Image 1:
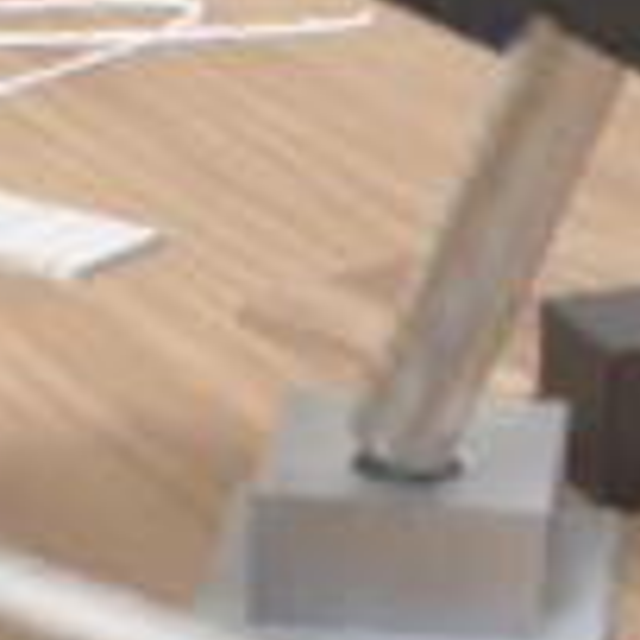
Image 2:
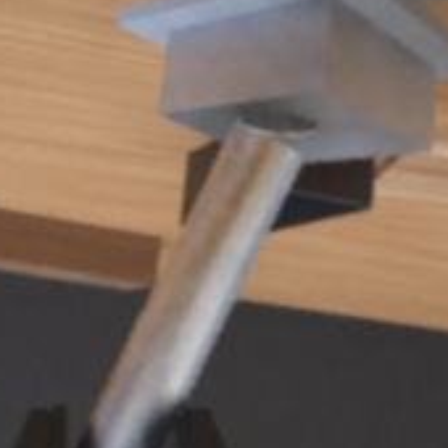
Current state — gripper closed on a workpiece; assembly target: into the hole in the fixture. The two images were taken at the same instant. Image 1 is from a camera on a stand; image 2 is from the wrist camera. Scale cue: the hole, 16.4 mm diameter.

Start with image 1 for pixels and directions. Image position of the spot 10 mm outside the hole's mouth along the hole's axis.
(411, 395)
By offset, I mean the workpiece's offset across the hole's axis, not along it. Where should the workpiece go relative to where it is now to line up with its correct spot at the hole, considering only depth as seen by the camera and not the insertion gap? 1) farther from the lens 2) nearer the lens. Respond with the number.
1
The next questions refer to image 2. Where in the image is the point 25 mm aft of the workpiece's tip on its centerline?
(214, 251)
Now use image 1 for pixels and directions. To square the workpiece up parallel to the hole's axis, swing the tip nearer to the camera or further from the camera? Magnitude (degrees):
8° nearer
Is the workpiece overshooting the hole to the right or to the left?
left
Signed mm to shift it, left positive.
-1.6 mm
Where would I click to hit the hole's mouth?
(409, 462)
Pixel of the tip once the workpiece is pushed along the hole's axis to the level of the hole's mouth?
(397, 473)
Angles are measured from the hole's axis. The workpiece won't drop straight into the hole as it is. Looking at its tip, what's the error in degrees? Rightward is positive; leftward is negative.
-20°
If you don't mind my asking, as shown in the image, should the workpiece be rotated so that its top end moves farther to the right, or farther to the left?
Its top end should move 20° farther to the left.
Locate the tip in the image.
(398, 438)
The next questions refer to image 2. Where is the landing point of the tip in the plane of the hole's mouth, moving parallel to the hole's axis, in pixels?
(270, 118)
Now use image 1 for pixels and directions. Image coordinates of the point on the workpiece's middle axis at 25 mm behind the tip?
(465, 289)
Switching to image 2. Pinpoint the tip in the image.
(268, 142)
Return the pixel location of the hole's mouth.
(277, 125)
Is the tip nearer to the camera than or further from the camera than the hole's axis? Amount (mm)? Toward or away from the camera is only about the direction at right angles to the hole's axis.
4.3 mm nearer
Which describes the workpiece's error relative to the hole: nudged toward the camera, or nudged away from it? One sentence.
It's nudged toward the camera.
